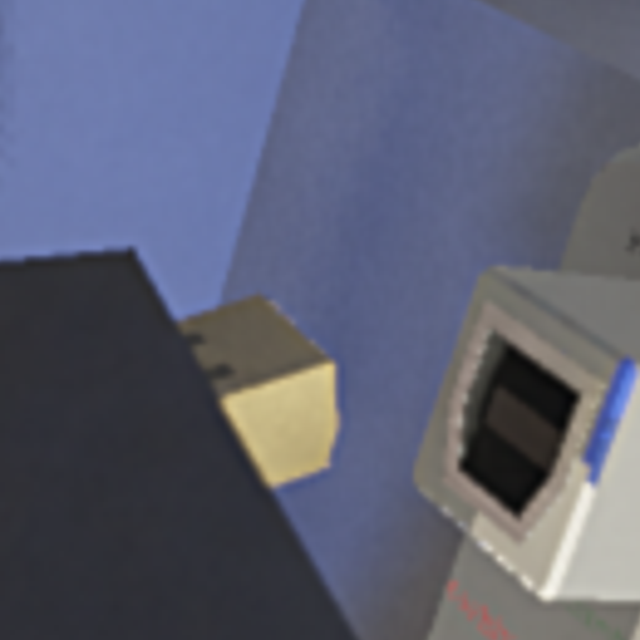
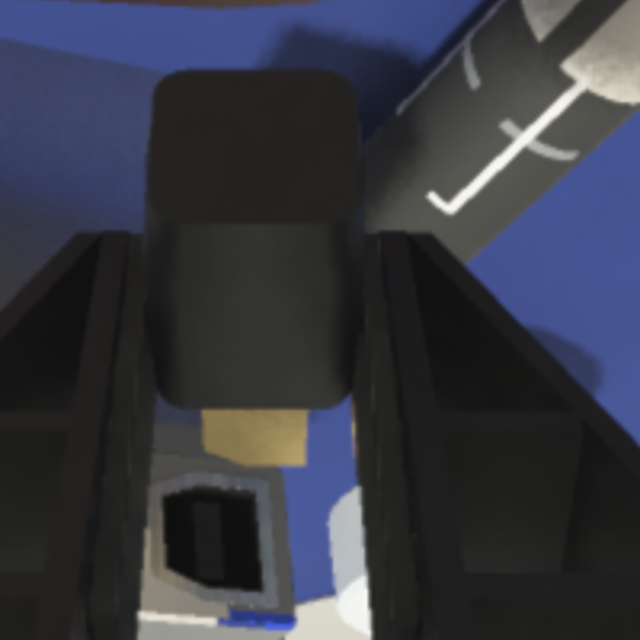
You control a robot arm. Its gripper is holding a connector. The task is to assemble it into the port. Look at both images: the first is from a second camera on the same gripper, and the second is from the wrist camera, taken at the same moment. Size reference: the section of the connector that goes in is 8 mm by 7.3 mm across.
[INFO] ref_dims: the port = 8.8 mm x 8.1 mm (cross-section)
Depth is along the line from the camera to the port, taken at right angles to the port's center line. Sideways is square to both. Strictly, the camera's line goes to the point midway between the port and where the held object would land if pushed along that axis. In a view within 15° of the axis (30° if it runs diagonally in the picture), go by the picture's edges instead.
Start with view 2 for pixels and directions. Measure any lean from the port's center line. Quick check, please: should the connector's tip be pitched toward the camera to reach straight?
Yes
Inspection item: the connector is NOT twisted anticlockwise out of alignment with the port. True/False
True
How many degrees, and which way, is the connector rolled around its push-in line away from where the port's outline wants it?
4° clockwise.
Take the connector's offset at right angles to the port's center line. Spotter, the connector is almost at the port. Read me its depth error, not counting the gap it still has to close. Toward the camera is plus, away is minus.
-3.6 mm
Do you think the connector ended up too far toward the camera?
No
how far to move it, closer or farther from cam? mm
closer, 3.6 mm
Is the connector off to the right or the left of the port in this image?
The left
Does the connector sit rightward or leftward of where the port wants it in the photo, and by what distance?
Leftward, 3.4 mm
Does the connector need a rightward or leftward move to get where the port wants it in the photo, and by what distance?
Rightward, 3.4 mm
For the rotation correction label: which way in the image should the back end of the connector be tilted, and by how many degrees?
Right, 17°
